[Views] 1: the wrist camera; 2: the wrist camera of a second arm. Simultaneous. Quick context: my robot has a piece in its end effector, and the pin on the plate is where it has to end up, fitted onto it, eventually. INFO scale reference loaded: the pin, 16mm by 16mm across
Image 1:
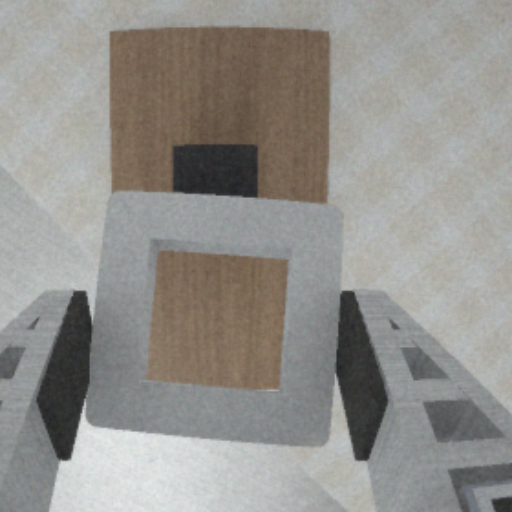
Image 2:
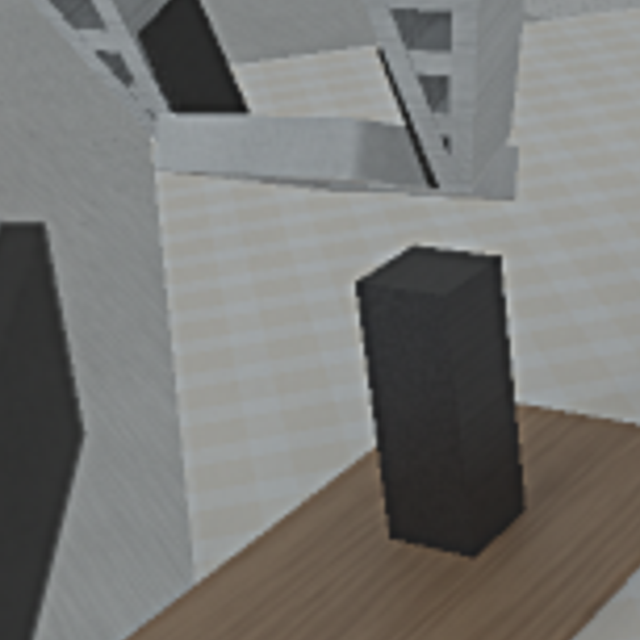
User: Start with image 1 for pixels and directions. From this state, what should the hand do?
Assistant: Tilt the piece's back end 3° right and 23° down in the image, pivoting on its leading end. Turn it 4° counterclockwise, as seen from its back end. Move the piece 19.8 mm up in the image. Then push it straight on.

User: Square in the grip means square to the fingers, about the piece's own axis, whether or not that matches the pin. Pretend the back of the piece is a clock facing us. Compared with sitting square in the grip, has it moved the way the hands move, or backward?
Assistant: It has moved the way the hands move, 5°.

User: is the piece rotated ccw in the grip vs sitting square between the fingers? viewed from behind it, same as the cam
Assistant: no
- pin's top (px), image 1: (215, 186)
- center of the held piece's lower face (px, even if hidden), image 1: (217, 319)
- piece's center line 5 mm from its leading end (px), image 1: (215, 316)
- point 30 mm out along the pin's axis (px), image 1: (213, 198)
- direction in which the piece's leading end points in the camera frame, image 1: [0.05, 0.08, 1.00]
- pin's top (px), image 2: (428, 269)
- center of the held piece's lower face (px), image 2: (337, 185)
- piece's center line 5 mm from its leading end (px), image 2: (340, 149)
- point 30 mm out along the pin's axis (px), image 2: (405, 74)
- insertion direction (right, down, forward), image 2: [0.10, 0.91, 0.41]
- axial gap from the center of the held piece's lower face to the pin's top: 20.0 mm
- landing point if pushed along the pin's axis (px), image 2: (355, 319)
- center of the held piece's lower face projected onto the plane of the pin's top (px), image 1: (217, 288)
